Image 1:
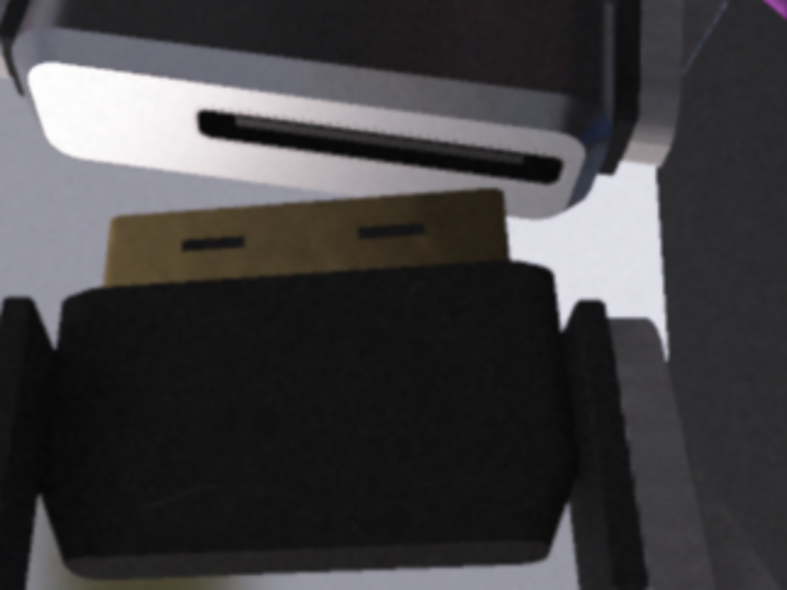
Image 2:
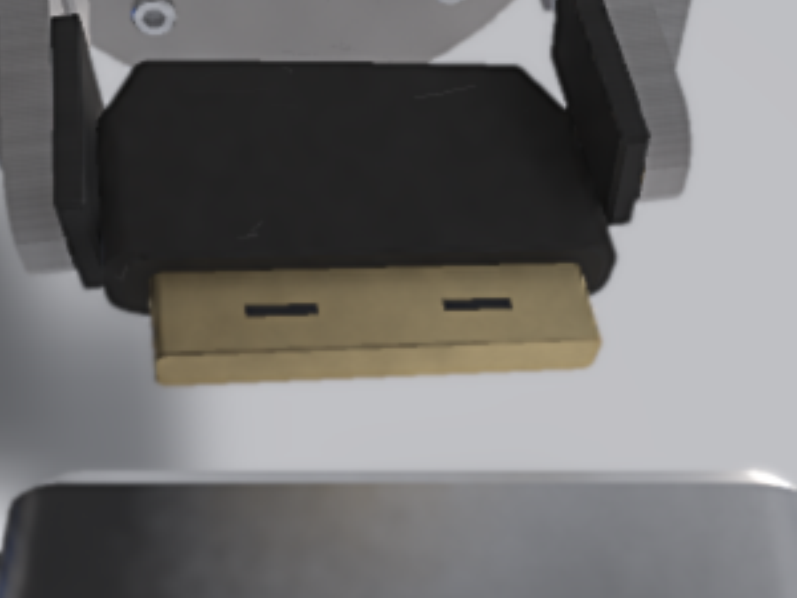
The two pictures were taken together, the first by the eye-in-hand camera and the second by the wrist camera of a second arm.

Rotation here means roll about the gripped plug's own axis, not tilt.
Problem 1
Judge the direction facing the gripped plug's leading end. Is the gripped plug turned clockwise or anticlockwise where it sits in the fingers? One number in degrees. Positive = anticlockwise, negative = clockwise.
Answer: -8.4
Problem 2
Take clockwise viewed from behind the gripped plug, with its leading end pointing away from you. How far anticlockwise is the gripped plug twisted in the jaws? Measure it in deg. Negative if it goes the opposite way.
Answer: 8.4
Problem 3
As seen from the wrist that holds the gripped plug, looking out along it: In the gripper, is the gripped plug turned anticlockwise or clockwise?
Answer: anticlockwise
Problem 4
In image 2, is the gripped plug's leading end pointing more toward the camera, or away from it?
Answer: toward
